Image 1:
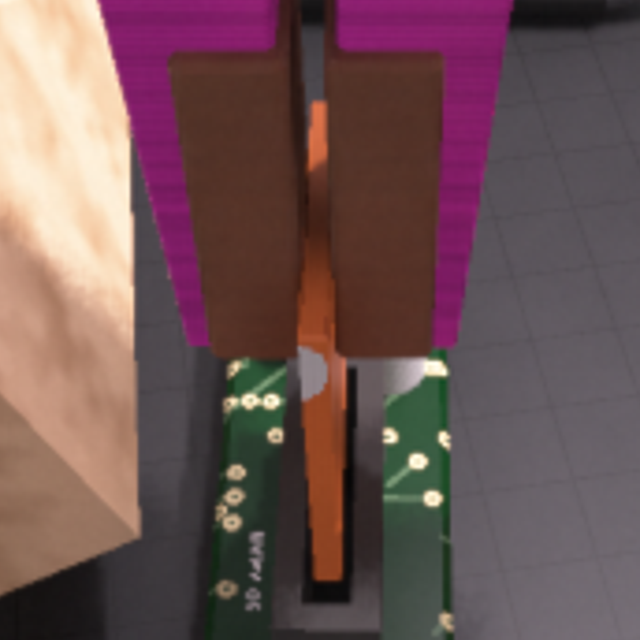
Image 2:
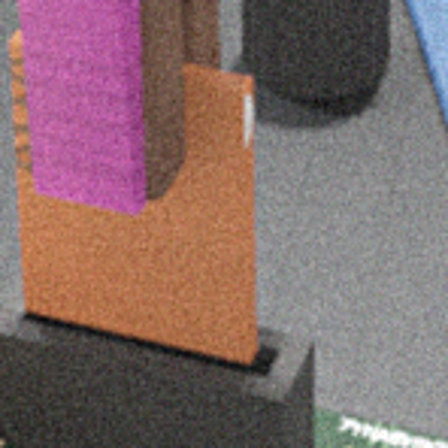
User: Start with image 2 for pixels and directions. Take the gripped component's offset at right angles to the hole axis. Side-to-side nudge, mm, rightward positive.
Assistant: 1.0 mm
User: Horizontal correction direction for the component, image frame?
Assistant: right
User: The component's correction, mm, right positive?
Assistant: 1.0 mm
